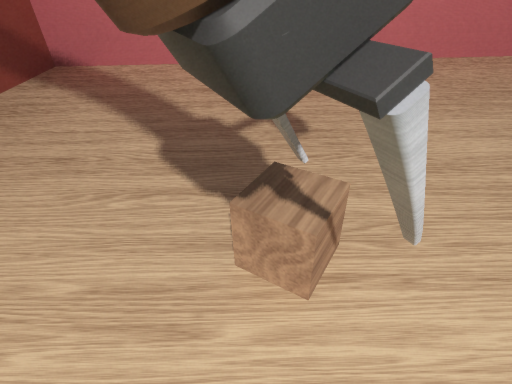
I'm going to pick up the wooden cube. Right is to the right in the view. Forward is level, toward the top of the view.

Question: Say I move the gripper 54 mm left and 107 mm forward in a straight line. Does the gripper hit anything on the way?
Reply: No.
